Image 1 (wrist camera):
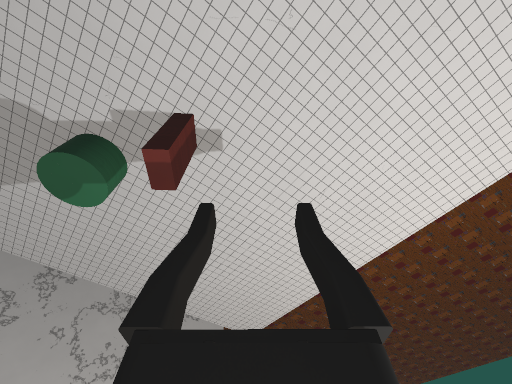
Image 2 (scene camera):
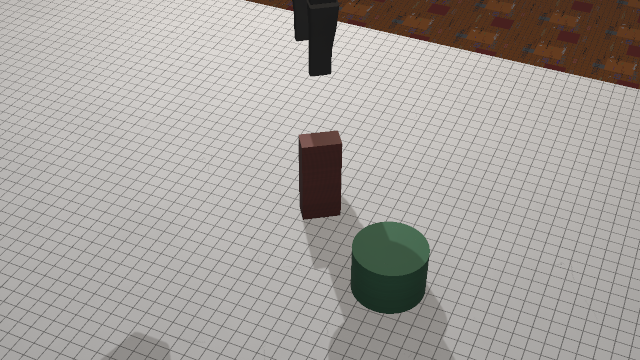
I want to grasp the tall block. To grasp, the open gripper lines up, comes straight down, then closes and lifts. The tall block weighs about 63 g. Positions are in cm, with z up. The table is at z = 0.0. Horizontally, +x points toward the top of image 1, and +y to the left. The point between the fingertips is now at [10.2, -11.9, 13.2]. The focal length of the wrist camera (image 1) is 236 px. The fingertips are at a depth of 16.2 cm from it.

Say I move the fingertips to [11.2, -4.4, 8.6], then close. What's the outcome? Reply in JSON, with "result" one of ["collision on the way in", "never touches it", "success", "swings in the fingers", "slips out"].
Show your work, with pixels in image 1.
Open fingertips: [129, 169] and [196, 169]
Their height above the table: 8.6 cm
Way in: clear.
The fingers overlap it by 0.3 cm from their tips.
Width at the pads: 2.0 cm
Once gripped, the pads press on it head-on.
Weight: about 63 g
Center of mass: [175, 147], 0.0 cm horizontally from the middle of where it's gripped
The pads can hold that.
Answer: {"result": "success"}
